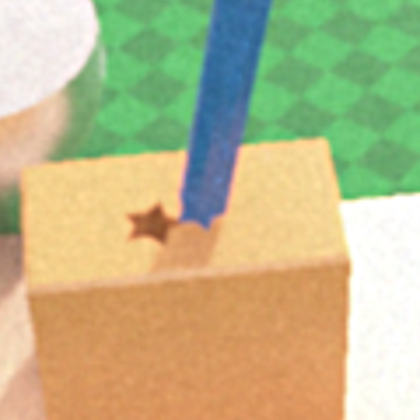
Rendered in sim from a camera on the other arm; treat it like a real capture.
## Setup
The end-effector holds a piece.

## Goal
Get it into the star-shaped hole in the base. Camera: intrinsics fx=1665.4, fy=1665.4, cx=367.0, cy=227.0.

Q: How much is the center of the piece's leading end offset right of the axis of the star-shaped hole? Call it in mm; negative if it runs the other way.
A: 8
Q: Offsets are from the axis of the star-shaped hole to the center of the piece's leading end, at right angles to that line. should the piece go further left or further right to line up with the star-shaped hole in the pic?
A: further left
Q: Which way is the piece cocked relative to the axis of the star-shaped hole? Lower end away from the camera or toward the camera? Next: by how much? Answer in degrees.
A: away, 3°
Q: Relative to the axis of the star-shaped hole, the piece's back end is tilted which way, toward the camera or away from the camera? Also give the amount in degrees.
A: toward, 3°
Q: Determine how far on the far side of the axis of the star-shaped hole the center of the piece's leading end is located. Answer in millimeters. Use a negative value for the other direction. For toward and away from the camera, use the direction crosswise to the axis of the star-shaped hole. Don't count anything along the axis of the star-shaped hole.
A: 1
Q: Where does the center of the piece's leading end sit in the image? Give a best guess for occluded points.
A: (199, 212)
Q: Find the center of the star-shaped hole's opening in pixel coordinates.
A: (152, 224)
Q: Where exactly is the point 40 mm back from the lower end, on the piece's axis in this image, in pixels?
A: (237, 20)
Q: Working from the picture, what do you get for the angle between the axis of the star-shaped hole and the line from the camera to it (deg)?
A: 45°
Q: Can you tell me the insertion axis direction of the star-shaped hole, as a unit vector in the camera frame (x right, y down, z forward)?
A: [-0.04, 0.71, 0.71]
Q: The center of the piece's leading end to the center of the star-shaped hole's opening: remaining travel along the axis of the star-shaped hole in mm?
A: 1 mm
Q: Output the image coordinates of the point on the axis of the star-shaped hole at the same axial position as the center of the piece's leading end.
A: (151, 218)
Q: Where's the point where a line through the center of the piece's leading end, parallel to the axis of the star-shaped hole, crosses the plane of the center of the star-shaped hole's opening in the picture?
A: (200, 217)
